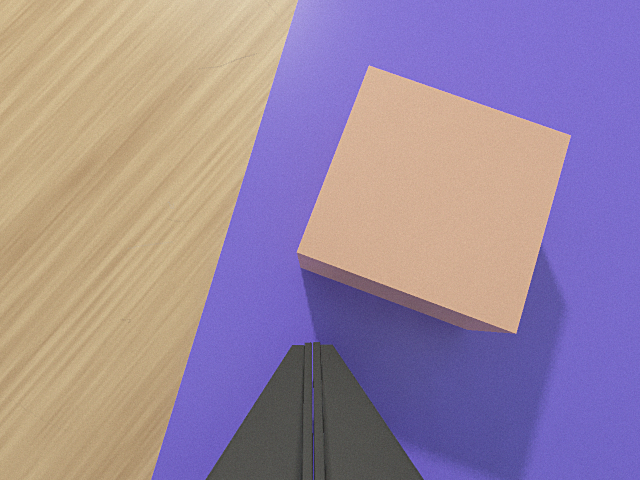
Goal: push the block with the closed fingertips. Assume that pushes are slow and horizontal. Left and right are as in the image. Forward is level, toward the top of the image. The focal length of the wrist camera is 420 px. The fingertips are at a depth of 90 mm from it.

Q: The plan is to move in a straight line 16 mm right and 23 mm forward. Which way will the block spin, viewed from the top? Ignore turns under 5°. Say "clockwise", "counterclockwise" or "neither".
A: neither
